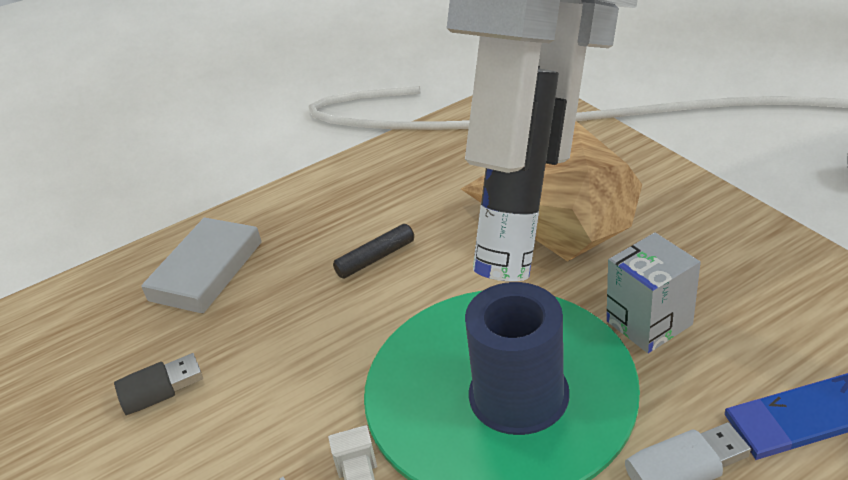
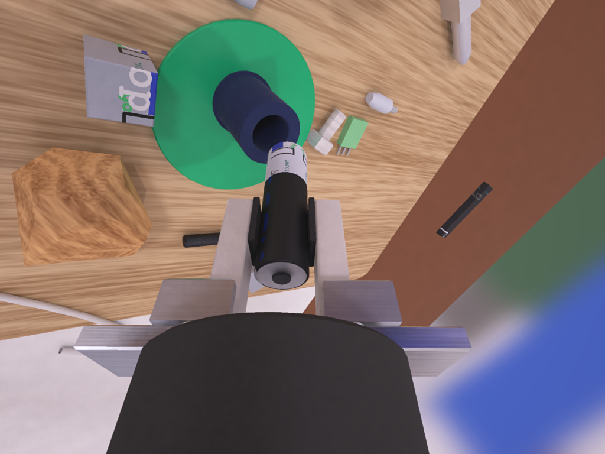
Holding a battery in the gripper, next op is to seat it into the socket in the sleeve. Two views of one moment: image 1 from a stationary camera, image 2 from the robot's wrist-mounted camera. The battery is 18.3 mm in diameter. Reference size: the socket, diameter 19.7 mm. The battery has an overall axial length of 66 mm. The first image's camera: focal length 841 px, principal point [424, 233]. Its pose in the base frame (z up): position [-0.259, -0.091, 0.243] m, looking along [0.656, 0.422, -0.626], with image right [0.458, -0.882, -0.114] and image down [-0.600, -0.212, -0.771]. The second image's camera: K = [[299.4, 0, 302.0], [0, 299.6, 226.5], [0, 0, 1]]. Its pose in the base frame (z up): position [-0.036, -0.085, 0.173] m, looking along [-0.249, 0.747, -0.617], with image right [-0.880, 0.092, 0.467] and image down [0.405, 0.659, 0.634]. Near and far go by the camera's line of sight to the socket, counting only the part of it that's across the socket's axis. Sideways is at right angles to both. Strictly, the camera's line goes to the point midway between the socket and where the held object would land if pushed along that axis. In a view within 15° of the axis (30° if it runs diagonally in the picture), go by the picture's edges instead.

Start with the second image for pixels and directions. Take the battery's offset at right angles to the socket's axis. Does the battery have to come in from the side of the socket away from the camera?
Yes
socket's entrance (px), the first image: [513, 314]
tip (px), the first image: [500, 273]
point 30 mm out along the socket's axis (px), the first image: [508, 246]
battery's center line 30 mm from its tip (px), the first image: [513, 181]
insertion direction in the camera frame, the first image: [0.11, 0.77, 0.63]
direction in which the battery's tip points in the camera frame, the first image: [-0.11, 0.96, 0.25]
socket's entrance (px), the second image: [271, 134]
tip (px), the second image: [287, 158]
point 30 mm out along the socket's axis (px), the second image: [299, 165]
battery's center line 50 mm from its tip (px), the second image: [283, 240]
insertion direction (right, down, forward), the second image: [-0.47, -0.63, 0.62]
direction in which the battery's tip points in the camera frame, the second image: [0.00, -0.75, 0.66]
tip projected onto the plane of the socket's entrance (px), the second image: [272, 141]
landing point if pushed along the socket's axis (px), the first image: [503, 312]
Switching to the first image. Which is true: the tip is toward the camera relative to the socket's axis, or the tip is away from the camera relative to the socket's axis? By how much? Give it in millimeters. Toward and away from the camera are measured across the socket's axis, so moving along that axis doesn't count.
away, 1.7 mm
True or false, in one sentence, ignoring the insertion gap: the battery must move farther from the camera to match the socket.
False, it must not move farther from the camera.
